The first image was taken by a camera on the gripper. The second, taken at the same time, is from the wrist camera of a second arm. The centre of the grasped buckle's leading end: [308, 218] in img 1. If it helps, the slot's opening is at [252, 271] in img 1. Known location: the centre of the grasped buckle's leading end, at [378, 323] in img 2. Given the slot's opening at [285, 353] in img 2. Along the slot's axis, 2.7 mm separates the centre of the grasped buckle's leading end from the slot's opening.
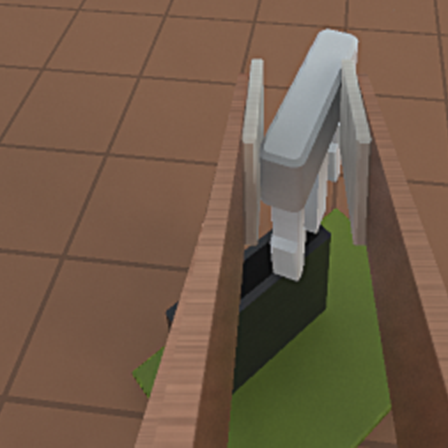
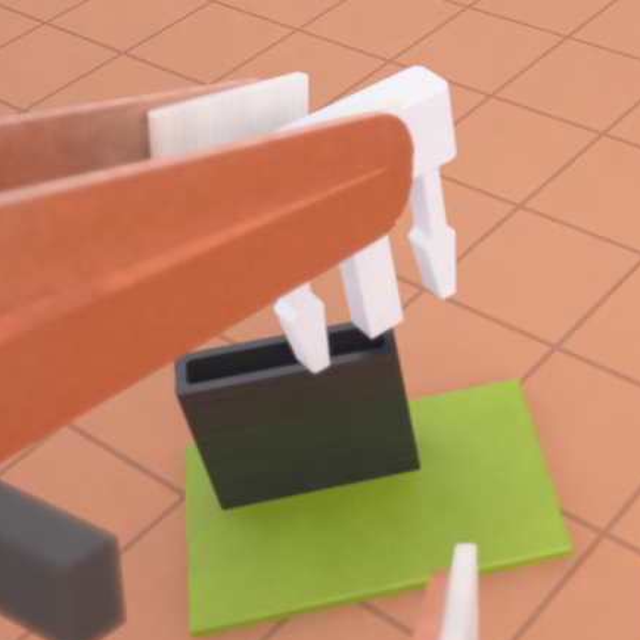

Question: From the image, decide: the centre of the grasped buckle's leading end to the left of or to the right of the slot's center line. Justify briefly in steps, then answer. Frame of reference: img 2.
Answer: Leading end at [378, 323], slot at [285, 353]
Gap along the axis ≈ 2.7 mm
Pushed straight in, it lands at [380, 334]
Its miss has a component of 97.1 px to the right
Scale that way ≈ 5.49 px/mm
Offset = 97.1 / 5.49 = 17.7 mm
So: right
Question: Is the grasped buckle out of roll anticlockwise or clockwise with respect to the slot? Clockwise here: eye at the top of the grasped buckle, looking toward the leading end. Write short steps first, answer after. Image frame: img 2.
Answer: Across its leading end, its midline runs from [304, 365] to [447, 283]
Matched to the slot, that would run from [291, 339] to [464, 306]
So it's rolled about 28° anticlockwise
So: anticlockwise
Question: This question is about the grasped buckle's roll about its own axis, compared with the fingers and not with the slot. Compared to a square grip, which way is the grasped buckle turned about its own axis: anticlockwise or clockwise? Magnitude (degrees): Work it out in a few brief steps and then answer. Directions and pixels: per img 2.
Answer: Across its leading end, its midline runs from [304, 365] to [447, 283]
Square in the fingers, that would run from [326, 378] to [425, 272]
So it's rolled about 20° clockwise
So: clockwise, 20°
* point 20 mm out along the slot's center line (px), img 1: [249, 217]
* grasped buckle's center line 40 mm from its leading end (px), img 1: [312, 97]
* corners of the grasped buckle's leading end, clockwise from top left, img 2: [295, 356], [437, 276], [457, 291], [314, 373]
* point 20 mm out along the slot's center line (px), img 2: [260, 267]
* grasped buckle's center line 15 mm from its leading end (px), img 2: [364, 258]
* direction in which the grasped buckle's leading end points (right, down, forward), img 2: [0.06, 0.68, 0.73]
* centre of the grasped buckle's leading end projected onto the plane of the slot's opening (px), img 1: [308, 225]
